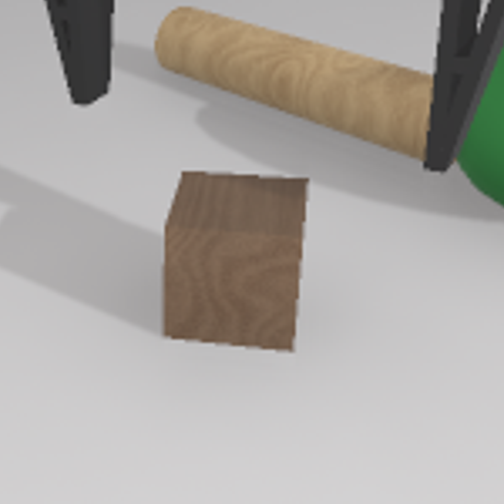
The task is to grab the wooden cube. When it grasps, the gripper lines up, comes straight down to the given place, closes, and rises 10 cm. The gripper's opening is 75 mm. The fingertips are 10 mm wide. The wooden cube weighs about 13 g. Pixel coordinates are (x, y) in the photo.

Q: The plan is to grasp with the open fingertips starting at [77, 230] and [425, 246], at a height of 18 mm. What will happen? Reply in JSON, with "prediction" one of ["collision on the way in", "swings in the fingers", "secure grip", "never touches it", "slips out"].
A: {"prediction": "secure grip"}
